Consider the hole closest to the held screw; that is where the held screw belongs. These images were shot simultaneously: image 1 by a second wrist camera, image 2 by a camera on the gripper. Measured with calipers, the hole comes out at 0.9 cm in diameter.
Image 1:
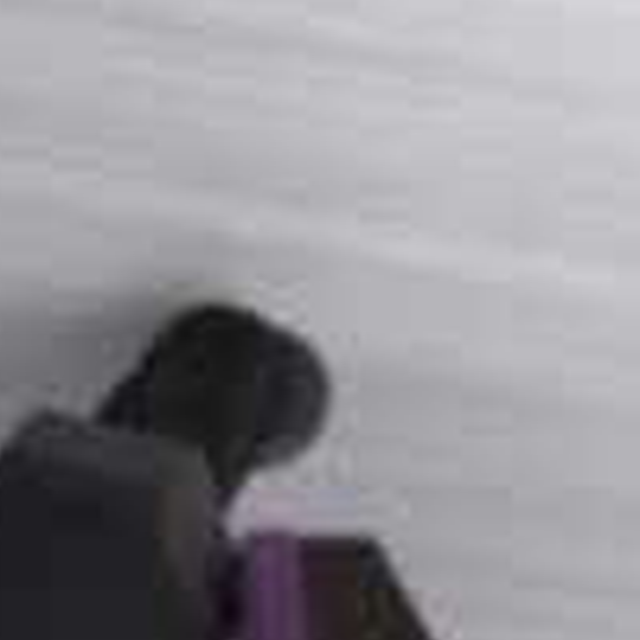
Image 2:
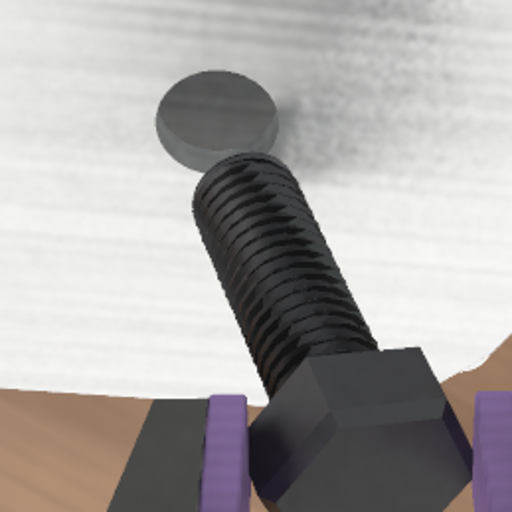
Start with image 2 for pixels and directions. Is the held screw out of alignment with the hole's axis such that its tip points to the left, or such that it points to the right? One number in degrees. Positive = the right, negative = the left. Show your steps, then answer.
Tip at x=243, y=195
30 mm back along its center line: x=374, y=486
If it were straight, that would be at x=251, y=498
The difference has a component of 124.2 px to the right
At about 16.84 px/mm, that's 124.2 / 16.84 = 7.4 mm
Its tail end leans asin(7.4 / 30) = 14° that way, so its tip points to the left
So: -14
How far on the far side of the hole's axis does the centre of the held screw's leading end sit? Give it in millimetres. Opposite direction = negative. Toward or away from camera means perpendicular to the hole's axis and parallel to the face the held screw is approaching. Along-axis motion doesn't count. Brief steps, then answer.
Image 2: tip at x=243, y=195, hole at x=217, y=123
Image 1: tip at x=224, y=369, hole at x=251, y=397
Let g be the gap along the axis, d the offset away from image 2's camera, and s the offset to the right in image 2
s ≈ 1.8 mm
In image 2 it looks 5.1 mm out along the axis: 0.55 g + 0.83 d - 0.01 s = 5.1
In image 1 it looks -1.6 mm out along the axis: 0.37 g - 0.92 d - 0.15 s = -1.6
Solving: g = 4.4 mm, d = 3.2 mm
So: +3.2
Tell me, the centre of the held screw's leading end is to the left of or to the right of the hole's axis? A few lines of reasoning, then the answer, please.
Tip at x=243, y=195, hole at x=217, y=123
Gap along the axis ≈ 4.3 mm
Pushed straight in, it lands at x=242, y=160
Its miss has a component of 24.2 px to the right
Scale that way ≈ 13.69 px/mm
Offset = 24.2 / 13.69 = 1.8 mm
So: Right
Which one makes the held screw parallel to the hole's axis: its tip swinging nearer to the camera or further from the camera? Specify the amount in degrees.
0 degrees
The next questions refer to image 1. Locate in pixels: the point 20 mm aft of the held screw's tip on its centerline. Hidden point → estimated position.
x=125, y=514
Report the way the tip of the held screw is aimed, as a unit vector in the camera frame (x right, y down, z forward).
[0.35, -0.33, 0.88]
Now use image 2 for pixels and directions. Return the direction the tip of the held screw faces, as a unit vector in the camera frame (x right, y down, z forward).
[-0.30, -0.66, 0.69]
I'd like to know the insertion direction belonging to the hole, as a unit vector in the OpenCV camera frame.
[-0.06, -0.68, 0.73]
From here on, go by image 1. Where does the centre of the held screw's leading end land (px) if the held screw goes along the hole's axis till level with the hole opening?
x=222, y=341
